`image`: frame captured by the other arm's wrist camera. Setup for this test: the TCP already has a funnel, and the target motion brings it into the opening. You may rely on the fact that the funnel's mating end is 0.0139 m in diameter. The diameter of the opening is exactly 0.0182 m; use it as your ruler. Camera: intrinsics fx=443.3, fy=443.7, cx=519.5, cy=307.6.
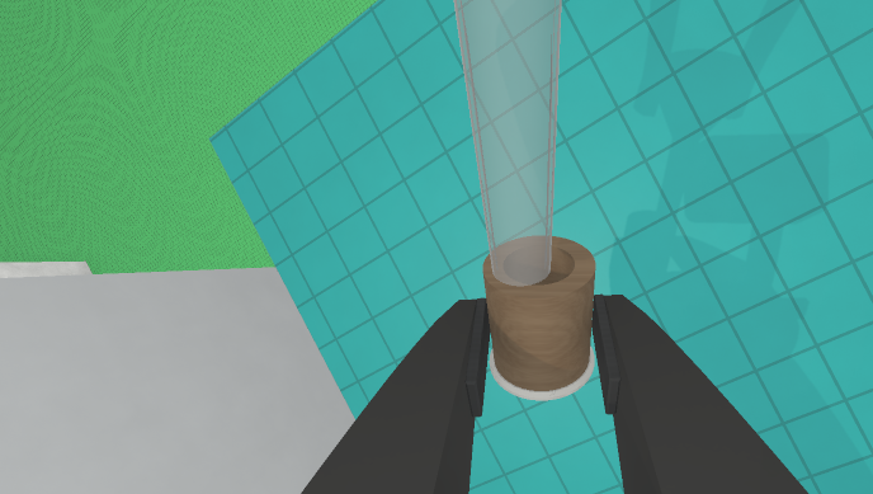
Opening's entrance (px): (538, 263)
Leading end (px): (521, 268)
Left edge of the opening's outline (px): (503, 265)
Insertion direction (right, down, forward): [0.05, 0.77, 0.63]
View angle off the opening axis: 56°
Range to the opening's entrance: 11.3 cm
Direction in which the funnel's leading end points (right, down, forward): [0.04, 0.75, 0.66]
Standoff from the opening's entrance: 15 mm
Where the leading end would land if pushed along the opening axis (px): (524, 326)

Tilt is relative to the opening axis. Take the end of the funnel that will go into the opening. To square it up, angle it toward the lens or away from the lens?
Toward the lens

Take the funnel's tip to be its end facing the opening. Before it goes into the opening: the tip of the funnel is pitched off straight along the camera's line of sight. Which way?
Away from the lens

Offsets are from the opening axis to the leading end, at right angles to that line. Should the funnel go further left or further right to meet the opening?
right

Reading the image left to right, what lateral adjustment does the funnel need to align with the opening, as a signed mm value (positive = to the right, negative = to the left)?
+4 mm

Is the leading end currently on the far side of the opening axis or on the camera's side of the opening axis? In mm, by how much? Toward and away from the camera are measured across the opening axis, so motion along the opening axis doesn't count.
Camera's side, 24 mm

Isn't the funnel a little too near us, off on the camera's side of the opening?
Yes
